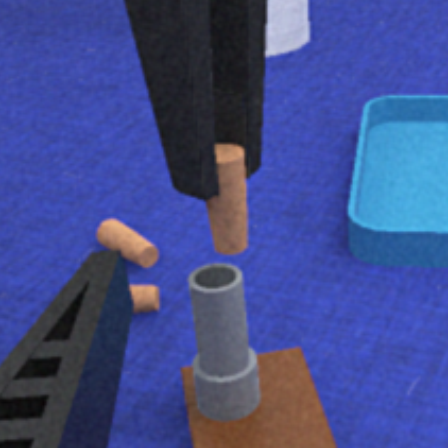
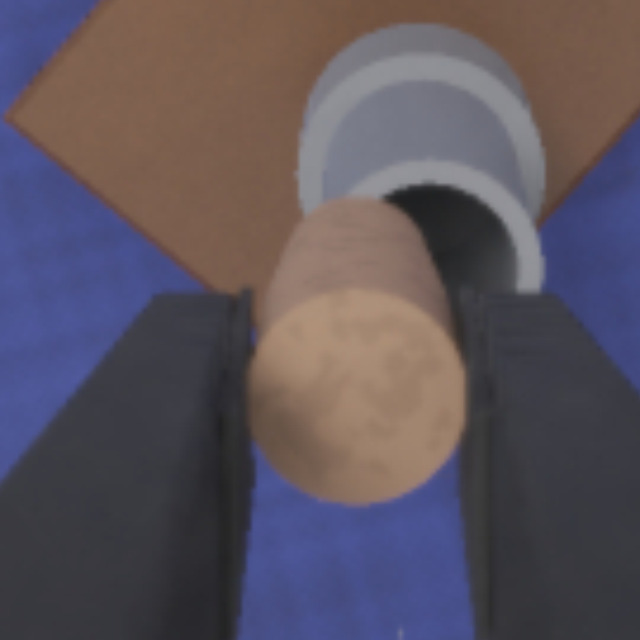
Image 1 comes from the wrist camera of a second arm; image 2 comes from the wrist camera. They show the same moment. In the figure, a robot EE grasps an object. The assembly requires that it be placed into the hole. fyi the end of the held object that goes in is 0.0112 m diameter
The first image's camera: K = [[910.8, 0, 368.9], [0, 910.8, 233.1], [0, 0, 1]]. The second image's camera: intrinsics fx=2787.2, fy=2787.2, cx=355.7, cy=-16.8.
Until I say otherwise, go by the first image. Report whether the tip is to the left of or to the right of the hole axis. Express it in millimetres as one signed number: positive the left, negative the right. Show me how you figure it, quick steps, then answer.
Tip at [230, 246], hole at [215, 277]
Gap along the axis ≈ 8.5 mm
Pushed straight in, it lands at [233, 272]
Its miss has a component of 18.4 px to the right
Scale that way ≈ 3.55 px/mm
Offset = 18.4 / 3.55 = 5.2 mm
Final answer: -5.2
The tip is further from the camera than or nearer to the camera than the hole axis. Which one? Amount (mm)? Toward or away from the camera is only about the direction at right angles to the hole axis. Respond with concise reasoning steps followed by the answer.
The first image: tip at [230, 246], hole at [215, 277]
The second image: tip at [356, 265], hole at [429, 271]
Let g be the gap along the axis, d the offset away from the first image's camera, and s the offset to the right in the first image
s ≈ 5.2 mm
In the first image it looks 8.1 mm out along the axis: 0.85 g + 0.53 d - 0.01 s = 8.1
In the second image it looks -4.6 mm across the axis (right is positive): -0.77 d - 0.64 s = -4.6
Solving: g = 8.6 mm, d = 1.7 mm
Final answer: further, 1.7 mm
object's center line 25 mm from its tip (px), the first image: [222, 166]
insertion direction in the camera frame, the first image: [0.01, 0.87, 0.49]
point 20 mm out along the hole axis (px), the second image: [435, 353]
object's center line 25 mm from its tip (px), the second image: [356, 377]
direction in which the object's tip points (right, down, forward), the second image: [0.00, -0.14, 0.99]
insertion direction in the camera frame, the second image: [0.01, -0.14, 0.99]
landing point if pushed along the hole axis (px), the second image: [356, 234]
